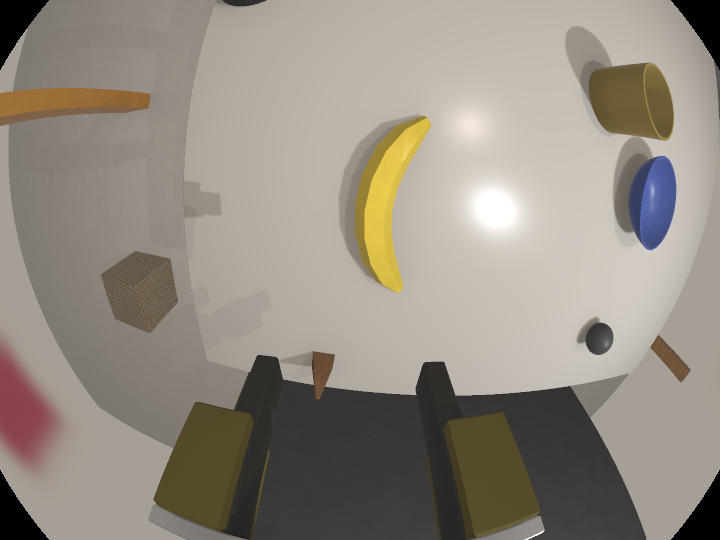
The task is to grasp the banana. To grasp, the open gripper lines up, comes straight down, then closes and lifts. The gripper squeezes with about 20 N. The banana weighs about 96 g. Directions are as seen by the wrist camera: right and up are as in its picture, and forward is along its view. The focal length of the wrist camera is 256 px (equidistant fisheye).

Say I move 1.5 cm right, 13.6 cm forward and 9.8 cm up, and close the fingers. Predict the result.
It's held firmly, and lifts cleanly.

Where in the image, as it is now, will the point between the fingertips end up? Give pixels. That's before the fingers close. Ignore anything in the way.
(372, 206)
